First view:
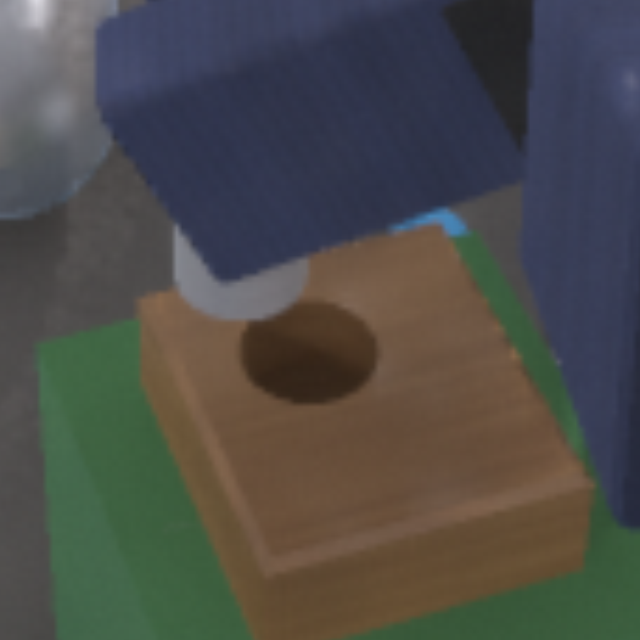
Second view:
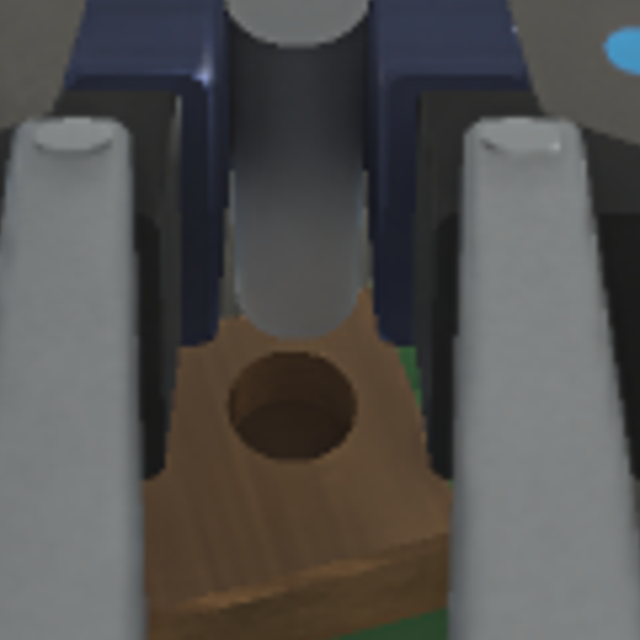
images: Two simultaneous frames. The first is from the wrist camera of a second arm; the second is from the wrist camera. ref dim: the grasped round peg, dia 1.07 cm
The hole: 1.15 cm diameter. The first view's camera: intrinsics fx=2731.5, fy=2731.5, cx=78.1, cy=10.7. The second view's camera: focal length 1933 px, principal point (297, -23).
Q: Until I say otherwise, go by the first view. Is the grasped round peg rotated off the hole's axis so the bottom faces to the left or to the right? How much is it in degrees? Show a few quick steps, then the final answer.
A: Bottom at (240, 270)
10 mm back along its center line: (241, 183)
If it were straight, that would be at (240, 180)
The difference has a component of 0.6 px to the right
At about 12.95 px/mm, that's 0.6 / 12.95 = 0.0 mm
Its tail end leans asin(0.0 / 10) = 0° that way
=> 0°

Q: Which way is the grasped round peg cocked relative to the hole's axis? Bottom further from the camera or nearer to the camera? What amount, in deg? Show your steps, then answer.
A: If it were straight, the grasped round peg would be seen about 43° from end-on
It's seen about 42° from end-on
Its tail end leans 43 - 42 = 1° nearer to the camera, so its bottom points further from the camera
=> Further, 1°

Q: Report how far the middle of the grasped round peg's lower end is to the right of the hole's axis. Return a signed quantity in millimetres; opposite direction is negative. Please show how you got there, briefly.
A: Bottom at (240, 270), hole at (308, 351)
Gap along the axis ≈ 9.7 mm
Pushed straight in, it lands at (240, 351)
Its miss has a component of 68.1 px to the left
Scale that way ≈ 12.21 px/mm
Offset = 68.1 / 12.21 = 5.6 mm
=> -5.6
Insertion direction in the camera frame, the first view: [0.04, 0.75, 0.66]
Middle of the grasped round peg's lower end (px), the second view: (297, 288)
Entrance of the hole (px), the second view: (292, 405)
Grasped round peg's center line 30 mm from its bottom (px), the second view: (297, 53)
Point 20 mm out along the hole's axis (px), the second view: (298, 268)
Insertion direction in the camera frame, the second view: [-0.03, 0.71, 0.70]
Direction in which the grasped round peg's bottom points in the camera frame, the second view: [0.00, 0.71, 0.71]
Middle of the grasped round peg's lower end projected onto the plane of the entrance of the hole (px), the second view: (294, 352)
